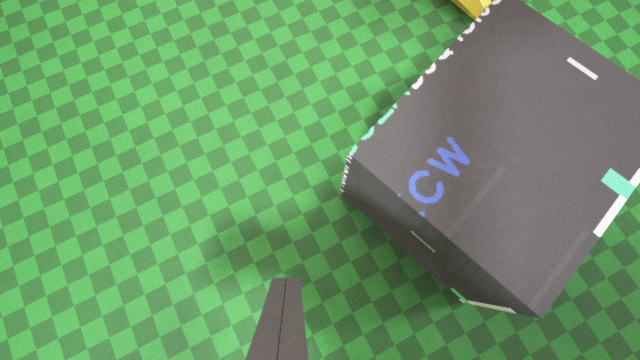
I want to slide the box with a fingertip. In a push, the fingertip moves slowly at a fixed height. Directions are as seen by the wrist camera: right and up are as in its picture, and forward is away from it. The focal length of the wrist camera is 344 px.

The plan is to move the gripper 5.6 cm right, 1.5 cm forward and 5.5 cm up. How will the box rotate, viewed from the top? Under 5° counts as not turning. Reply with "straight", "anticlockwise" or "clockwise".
clockwise
